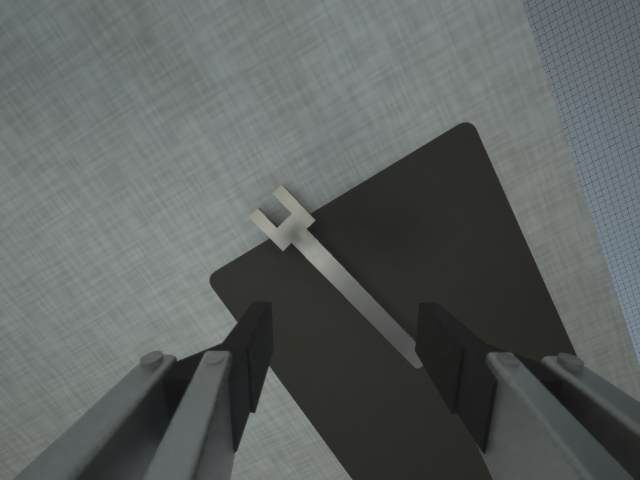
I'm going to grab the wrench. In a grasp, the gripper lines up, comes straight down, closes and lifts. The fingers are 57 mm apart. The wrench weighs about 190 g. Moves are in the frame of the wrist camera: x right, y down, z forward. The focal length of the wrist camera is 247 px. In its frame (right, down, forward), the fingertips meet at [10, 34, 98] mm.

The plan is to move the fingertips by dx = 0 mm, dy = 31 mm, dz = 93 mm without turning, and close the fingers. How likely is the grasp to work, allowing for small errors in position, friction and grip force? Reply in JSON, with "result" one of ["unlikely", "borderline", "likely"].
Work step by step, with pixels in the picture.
Open fingertips: [295, 324] and [369, 325]
Their height above the table: 6 mm
Way in: a finger hits the wrench at [371, 314].
Answer: {"result": "unlikely"}
